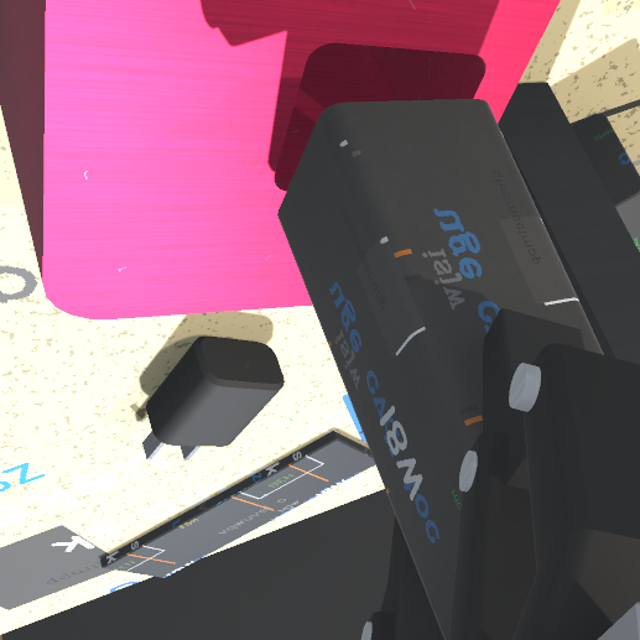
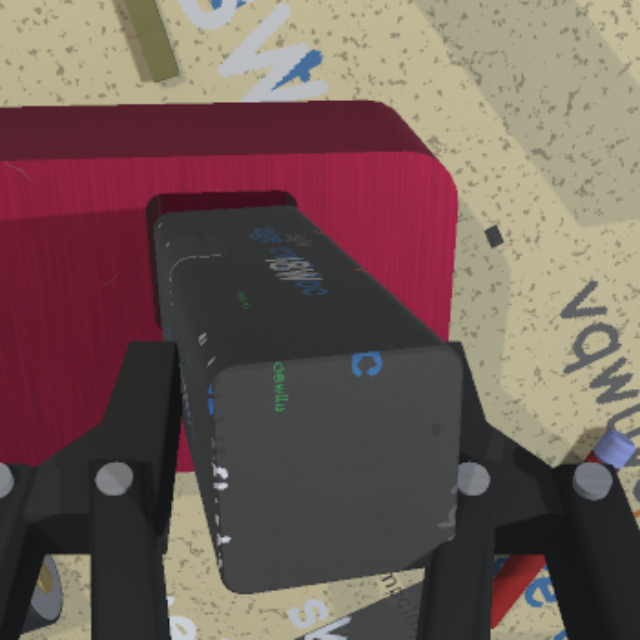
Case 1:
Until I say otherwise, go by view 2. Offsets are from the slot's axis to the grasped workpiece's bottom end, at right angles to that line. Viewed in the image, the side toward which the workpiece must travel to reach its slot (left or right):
Left
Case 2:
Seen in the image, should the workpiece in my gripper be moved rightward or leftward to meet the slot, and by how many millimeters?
Leftward, 1 mm
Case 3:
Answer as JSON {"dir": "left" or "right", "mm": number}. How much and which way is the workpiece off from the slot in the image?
{"dir": "right", "mm": 1}
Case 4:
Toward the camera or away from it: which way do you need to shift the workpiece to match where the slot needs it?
Toward
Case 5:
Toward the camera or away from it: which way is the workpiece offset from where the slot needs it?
Away
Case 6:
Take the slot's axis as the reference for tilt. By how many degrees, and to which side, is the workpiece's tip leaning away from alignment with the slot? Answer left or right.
8 degrees, left
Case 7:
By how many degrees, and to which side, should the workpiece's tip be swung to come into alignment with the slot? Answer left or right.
8 degrees, right
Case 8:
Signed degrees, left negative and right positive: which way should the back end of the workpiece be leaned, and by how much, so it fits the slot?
-8°
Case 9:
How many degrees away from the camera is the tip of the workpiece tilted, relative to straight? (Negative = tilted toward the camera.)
5°
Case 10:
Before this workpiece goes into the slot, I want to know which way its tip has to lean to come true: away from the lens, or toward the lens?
Toward the lens
